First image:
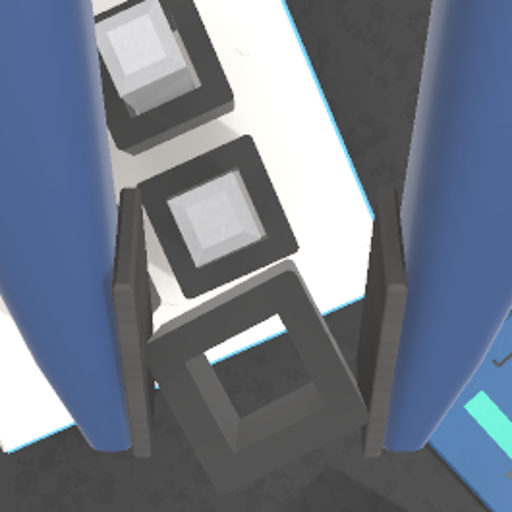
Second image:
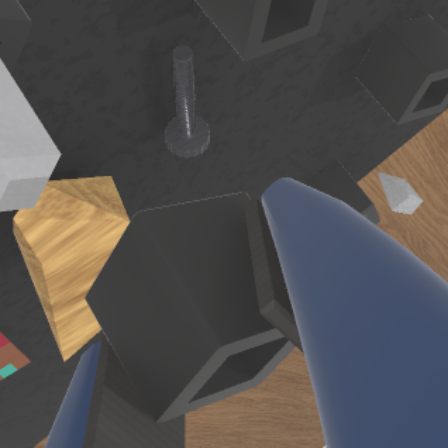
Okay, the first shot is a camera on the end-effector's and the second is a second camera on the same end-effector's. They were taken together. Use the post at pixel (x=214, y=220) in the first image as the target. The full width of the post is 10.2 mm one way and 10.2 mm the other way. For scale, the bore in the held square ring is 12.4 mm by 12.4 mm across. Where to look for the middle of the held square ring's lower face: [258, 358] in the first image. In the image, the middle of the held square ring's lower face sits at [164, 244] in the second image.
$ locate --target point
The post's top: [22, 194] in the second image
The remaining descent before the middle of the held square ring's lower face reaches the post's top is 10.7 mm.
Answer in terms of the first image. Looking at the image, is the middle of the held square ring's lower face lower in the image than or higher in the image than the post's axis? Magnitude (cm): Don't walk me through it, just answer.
Lower, 1.83 cm
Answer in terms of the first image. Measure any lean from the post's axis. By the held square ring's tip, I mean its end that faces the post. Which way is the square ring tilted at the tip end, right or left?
Right
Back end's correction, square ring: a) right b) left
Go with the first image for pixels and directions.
a
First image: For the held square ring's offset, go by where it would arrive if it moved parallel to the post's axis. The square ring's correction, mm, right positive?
-6.2 mm
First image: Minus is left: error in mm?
6.2 mm
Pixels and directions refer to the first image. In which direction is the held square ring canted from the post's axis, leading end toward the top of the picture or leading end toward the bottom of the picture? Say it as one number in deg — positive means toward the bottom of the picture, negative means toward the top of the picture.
-1
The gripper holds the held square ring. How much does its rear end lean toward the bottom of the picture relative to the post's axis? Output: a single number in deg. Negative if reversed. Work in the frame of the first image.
1
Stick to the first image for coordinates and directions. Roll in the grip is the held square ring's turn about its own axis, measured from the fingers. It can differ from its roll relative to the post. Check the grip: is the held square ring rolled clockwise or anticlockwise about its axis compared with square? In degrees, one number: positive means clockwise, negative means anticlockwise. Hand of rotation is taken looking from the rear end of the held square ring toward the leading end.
-28
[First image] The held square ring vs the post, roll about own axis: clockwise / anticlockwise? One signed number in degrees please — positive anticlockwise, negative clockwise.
4
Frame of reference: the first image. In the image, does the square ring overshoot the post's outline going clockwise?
No.
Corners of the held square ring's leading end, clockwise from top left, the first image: [156, 326], [291, 256], [360, 390], [227, 457]
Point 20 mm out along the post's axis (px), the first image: [210, 222]
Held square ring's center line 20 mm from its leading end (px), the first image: [255, 382]
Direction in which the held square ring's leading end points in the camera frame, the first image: [0.03, -0.21, 0.98]
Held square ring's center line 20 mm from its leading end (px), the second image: [236, 359]
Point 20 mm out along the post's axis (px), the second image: [92, 312]
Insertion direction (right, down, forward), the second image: [-0.51, -0.75, 0.42]
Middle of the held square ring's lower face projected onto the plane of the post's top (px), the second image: [128, 190]
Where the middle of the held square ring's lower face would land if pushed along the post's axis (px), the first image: [258, 349]
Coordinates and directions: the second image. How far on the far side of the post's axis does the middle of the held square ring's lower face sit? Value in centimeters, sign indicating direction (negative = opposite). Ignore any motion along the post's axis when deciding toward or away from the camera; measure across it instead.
1.44
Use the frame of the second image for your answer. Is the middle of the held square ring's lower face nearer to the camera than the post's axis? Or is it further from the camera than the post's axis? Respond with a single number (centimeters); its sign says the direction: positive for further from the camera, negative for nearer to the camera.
1.44
